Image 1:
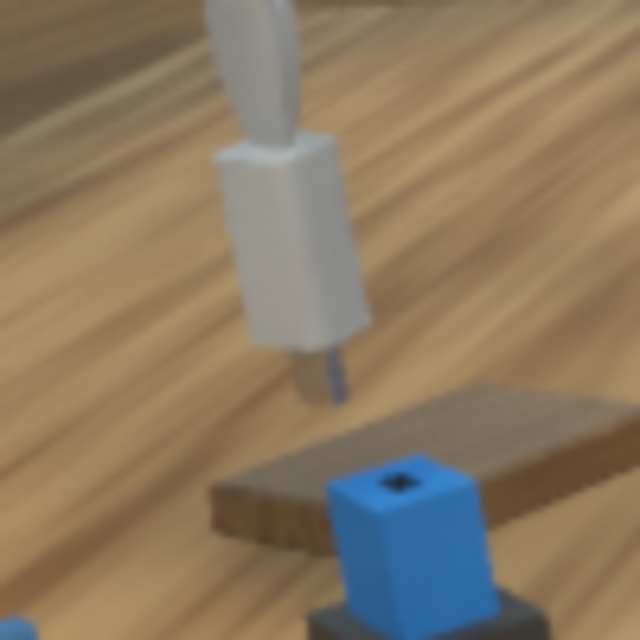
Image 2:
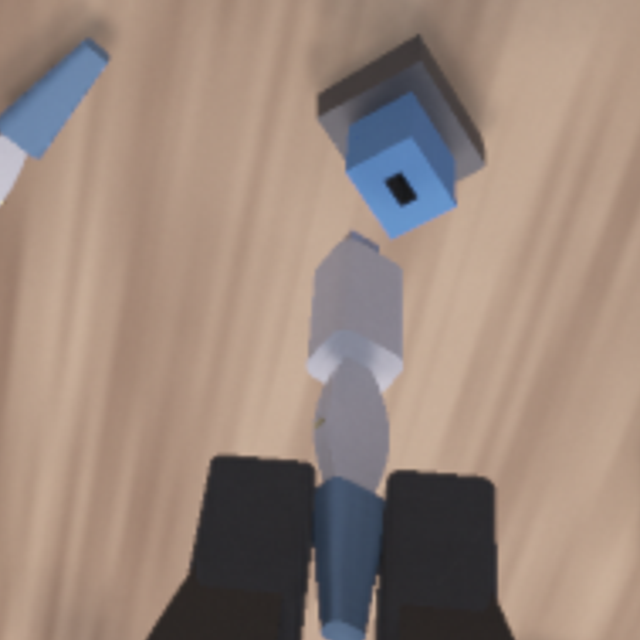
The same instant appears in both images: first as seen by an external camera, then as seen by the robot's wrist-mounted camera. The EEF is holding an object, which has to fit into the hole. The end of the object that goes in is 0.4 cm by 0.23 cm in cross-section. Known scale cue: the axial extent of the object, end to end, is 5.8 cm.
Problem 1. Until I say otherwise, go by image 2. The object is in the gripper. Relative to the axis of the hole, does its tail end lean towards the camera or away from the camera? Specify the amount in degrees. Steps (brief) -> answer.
If it were straight, the object would be seen about 32° from end-on
It's seen about 35° from end-on
Its tail end leans 35 - 32 = 3° away from the camera, so its leading end points towards the camera
Answer: Away, 3 deg
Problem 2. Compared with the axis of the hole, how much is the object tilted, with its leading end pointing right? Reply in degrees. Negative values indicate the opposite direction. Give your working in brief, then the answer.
Leading end at (360, 243)
50 mm back along its center line: (345, 568)
If it were straight, that would be at (341, 546)
The difference has a component of 4.7 px right
At about 11.35 px/mm, that's 4.7 / 11.35 = 0.4 mm
Its tail end leans asin(0.4 / 50) = 0° that way
Answer: 0
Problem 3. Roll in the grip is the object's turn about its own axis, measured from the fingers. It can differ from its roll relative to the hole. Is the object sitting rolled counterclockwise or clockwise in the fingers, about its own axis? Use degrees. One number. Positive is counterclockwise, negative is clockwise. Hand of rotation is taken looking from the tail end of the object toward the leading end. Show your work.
Across its leading end, its midline runs from (345, 235) to (374, 251)
Square in the fingers, that would run from (342, 242) to (377, 244)
So it's rolled about 31° clockwise
Answer: -31
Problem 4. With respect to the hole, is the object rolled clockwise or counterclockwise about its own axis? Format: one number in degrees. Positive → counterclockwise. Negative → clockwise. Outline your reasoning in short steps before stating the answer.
Across its leading end, its midline runs from (345, 235) to (374, 251)
Matched to the hole, that would run from (350, 230) to (369, 255)
So it's rolled about 24° counterclockwise
Answer: 24
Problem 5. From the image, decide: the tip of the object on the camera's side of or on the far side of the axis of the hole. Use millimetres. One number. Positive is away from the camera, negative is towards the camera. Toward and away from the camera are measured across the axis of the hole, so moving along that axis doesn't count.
2.3
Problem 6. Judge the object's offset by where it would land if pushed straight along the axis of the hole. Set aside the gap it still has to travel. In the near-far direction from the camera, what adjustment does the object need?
Move it nearer the camera.
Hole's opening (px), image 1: (399, 482)
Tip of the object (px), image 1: (323, 400)
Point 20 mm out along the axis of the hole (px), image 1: (356, 250)
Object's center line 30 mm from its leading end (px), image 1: (256, 50)
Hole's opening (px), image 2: (401, 189)
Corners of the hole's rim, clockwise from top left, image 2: (382, 180), (401, 170), (419, 198), (400, 207)
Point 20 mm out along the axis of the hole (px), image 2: (399, 283)
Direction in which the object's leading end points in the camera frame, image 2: [0.06, -0.66, 0.75]
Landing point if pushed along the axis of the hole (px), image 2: (362, 205)
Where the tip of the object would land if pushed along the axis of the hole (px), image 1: (342, 498)
